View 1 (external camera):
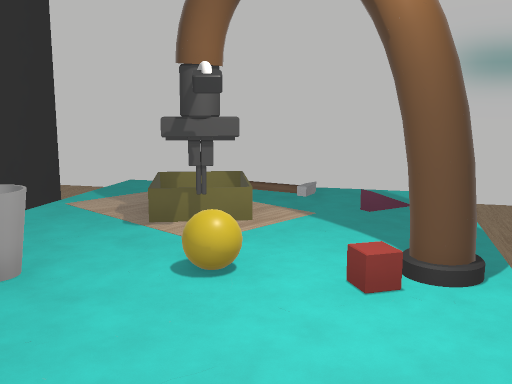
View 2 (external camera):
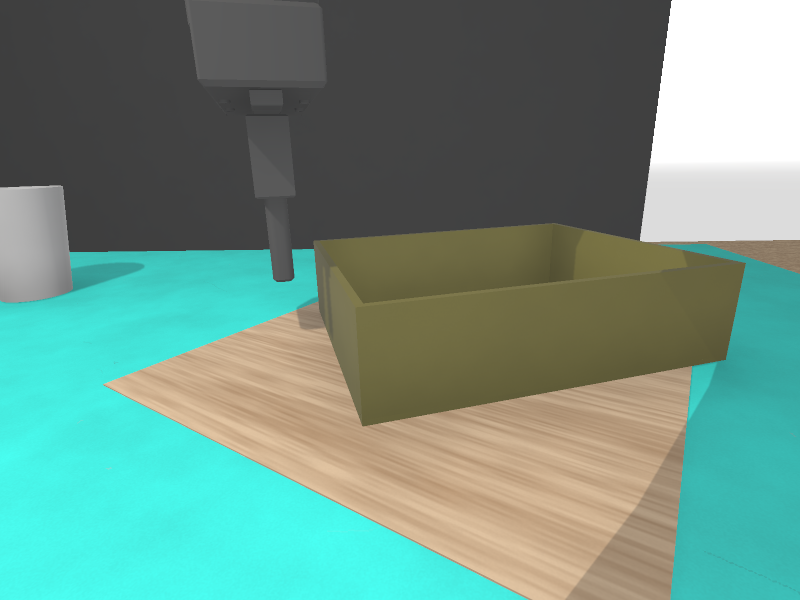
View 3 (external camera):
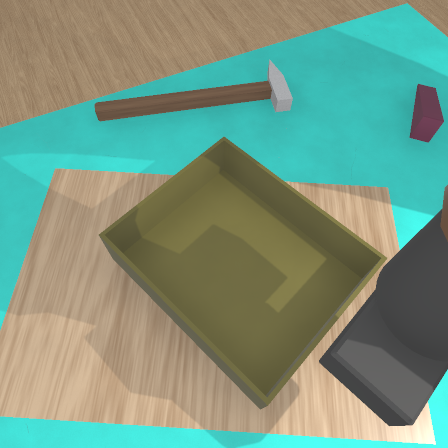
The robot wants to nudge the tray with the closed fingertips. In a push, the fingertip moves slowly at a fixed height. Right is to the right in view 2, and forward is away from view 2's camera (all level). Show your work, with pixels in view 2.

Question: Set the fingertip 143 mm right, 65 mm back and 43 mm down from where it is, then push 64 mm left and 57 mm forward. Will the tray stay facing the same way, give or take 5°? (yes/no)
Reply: Center of mass: (489, 305)
Path: (578, 400) to (428, 352)
Looking along the push, its line passes 61 mm left of the center of mass.
Pushing on the left turns it clockwise.
Answer: no
